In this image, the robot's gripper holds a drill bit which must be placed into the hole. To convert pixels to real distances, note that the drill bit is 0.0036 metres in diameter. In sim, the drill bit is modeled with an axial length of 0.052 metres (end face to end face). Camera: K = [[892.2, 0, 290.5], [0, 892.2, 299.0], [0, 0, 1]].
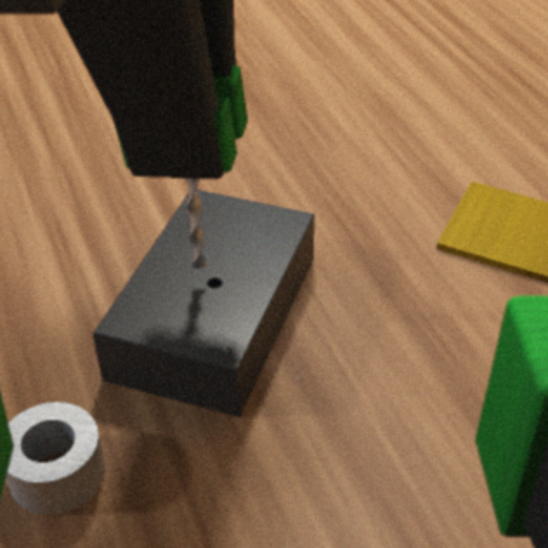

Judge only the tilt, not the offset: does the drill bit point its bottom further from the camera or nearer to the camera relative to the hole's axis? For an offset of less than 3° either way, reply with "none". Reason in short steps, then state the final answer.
Bottom at (199, 266)
20 mm back along its center line: (193, 200)
If it were straight, that would be at (193, 200)
The difference has a component of 0.5 px nearer to the camera
At about 2.7 px/mm, that's 0.5 / 2.7 = 0.2 mm
Its top leans asin(0.2 / 20) = 1° that way, so its bottom points further from the camera
So: none
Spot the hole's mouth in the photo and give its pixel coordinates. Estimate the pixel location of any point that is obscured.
(214, 283)
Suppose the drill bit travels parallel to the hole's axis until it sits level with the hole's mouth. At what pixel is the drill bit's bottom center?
(200, 281)
